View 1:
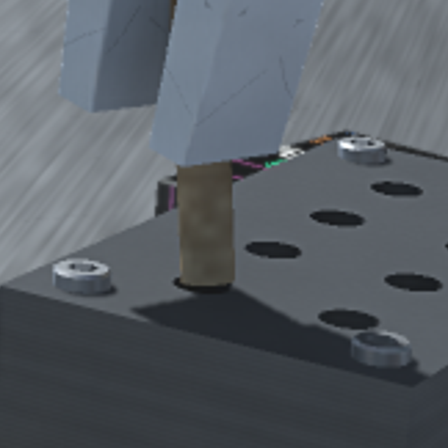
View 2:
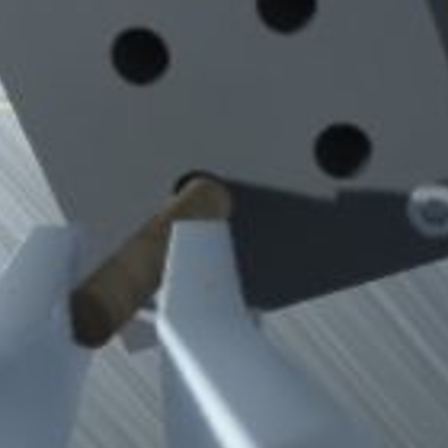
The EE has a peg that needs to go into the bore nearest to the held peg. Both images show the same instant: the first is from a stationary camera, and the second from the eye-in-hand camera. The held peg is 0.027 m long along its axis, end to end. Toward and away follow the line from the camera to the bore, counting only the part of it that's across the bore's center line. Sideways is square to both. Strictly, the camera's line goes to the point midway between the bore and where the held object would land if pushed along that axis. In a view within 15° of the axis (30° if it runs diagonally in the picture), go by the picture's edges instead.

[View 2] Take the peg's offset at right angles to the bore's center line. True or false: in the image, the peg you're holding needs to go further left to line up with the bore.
True
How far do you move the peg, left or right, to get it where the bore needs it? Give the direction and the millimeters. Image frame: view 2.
0.7 mm left
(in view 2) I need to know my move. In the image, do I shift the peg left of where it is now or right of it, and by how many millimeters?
Left of it, 0.7 mm
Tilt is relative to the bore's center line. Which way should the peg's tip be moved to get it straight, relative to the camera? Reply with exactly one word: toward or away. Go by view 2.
away
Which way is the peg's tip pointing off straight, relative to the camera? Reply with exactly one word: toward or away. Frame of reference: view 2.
toward
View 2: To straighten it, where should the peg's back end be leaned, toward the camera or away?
It should be leaned toward the camera.
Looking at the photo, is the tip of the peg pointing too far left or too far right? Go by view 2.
It's pointing too far right.
